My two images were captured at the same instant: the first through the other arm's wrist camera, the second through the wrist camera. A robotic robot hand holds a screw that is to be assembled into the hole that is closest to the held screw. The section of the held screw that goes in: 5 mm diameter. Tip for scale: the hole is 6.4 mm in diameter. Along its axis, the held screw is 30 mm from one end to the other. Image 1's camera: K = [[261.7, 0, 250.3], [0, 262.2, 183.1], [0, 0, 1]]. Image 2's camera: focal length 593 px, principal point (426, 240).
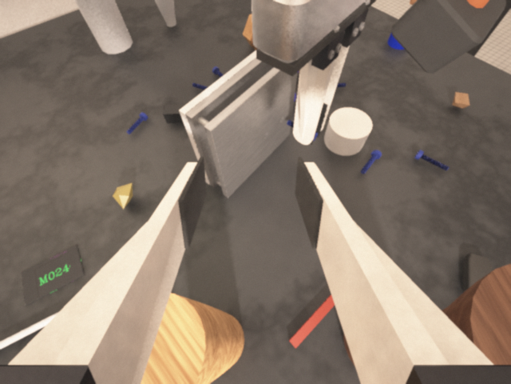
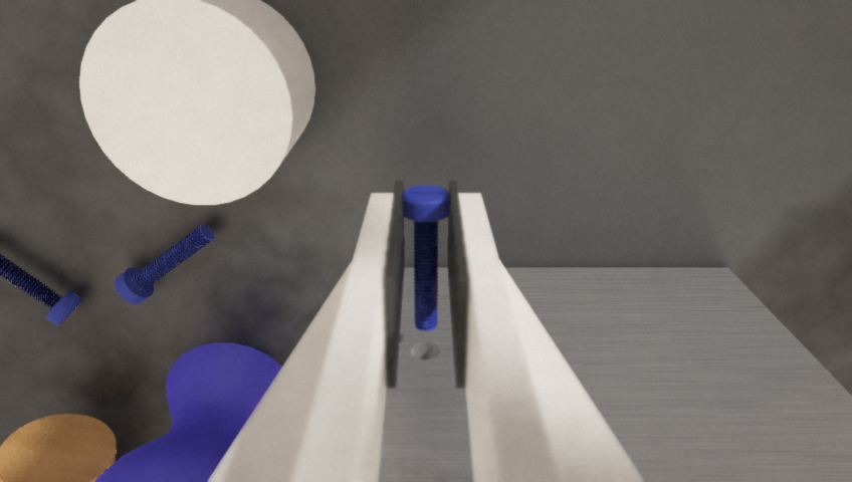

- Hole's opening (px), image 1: (282, 119)
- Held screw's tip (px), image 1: (288, 122)
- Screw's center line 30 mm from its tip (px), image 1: (314, 137)
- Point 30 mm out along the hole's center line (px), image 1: (308, 133)
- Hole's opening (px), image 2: (425, 350)
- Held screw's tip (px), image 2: (426, 325)
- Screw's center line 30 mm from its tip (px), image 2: (425, 193)
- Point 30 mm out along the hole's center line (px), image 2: (425, 226)
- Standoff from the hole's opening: 7 mm
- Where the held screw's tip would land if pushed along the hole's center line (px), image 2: (426, 352)
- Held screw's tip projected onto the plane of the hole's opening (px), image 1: (282, 118)
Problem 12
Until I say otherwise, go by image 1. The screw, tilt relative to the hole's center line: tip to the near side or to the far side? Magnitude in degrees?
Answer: 0°
